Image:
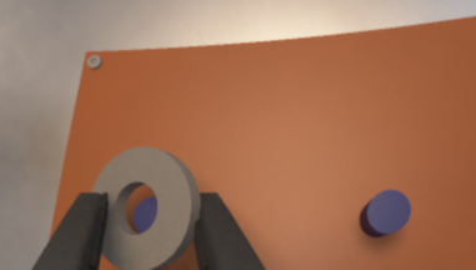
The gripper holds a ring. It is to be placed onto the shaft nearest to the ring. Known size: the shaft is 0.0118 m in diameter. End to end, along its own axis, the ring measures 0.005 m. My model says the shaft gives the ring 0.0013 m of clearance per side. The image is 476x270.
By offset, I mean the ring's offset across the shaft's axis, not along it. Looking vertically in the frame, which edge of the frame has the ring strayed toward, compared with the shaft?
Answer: The top edge
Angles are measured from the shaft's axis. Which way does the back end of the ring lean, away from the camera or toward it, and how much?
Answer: Away from the camera, 17 degrees.
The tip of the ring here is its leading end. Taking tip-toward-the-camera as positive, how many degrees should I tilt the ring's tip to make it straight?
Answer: -17 degrees
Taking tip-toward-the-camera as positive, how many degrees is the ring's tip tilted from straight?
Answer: 17 degrees
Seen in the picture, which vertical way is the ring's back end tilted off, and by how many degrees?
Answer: Down, 9°
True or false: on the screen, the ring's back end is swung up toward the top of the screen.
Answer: False
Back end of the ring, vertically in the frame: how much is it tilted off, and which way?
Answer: 9°, down
